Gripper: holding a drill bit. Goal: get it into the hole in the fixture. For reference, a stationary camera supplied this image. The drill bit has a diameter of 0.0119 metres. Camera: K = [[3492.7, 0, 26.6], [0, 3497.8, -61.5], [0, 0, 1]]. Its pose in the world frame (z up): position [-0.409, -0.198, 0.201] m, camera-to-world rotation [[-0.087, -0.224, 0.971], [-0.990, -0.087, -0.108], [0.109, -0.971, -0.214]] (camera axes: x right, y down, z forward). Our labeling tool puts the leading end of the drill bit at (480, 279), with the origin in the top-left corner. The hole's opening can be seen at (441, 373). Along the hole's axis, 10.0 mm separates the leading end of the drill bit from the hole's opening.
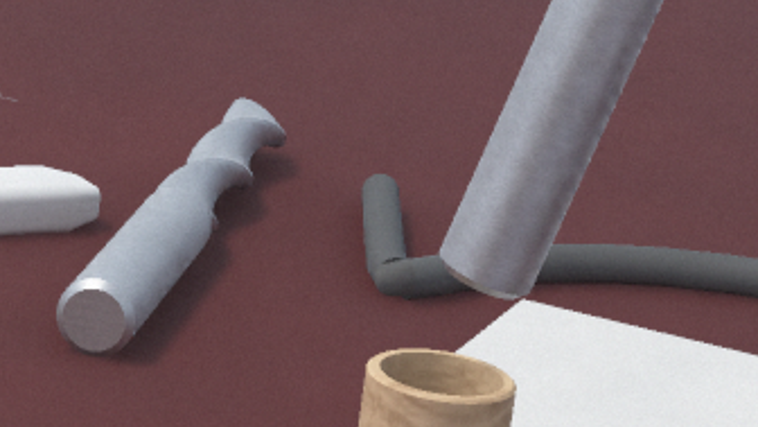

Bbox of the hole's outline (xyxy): [379, 352, 503, 396]
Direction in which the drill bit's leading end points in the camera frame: [-0.37, 0.90, 0.24]
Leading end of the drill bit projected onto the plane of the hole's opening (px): (469, 358)

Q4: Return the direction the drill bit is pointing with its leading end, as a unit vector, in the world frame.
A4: [0.06, 0.26, -0.96]

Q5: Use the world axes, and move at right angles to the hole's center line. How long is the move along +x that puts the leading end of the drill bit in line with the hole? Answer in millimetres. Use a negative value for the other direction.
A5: -6.5

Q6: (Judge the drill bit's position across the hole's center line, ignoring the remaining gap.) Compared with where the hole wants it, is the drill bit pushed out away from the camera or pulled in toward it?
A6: Pushed out

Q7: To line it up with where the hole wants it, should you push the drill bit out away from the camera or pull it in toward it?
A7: Pull in

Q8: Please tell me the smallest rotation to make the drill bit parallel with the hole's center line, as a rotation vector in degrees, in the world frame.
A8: [-15, 4, 0]

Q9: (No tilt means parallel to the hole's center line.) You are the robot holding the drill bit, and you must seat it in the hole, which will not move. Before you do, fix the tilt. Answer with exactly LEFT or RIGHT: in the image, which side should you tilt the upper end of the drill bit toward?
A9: LEFT

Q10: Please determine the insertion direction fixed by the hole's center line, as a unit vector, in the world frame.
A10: [0.00, 0.00, -1.00]
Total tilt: 15.4°
